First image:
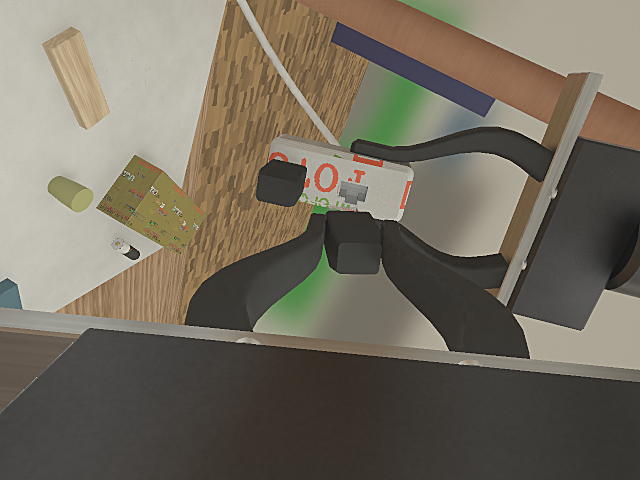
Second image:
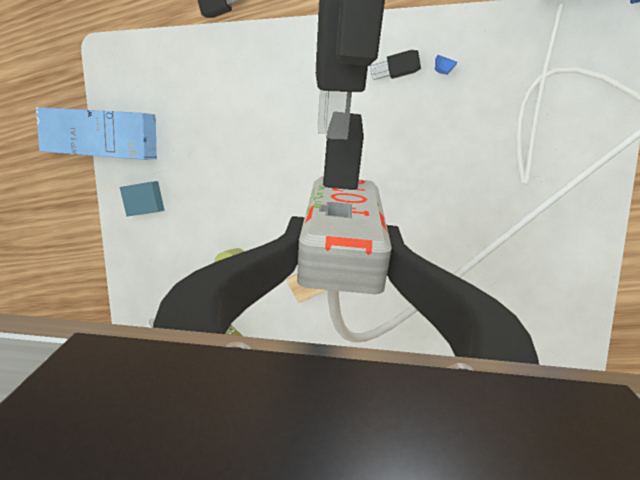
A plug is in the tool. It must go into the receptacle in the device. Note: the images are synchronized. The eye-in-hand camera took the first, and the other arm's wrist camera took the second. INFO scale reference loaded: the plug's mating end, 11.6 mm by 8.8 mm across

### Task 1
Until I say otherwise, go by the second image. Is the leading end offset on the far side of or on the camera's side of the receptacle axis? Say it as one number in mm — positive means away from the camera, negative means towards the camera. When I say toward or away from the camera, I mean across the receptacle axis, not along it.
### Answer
+3
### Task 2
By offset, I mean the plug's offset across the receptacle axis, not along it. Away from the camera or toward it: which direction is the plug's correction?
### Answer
Toward the camera.
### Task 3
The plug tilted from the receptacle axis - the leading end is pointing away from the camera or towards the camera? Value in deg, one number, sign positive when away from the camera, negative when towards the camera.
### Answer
+12
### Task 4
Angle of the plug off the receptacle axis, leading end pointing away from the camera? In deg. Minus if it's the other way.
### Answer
+12
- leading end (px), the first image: (341, 214)
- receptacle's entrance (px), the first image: (353, 191)
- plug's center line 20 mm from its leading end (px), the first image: (348, 233)
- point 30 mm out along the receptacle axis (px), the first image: (349, 210)
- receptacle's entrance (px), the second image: (338, 209)
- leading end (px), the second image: (335, 131)
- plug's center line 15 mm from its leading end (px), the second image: (339, 83)
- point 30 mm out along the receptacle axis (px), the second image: (348, 117)
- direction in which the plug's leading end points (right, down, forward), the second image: [-0.07, 0.80, 0.60]
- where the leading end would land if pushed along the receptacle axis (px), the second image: (328, 205)
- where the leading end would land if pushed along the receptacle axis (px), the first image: (345, 197)
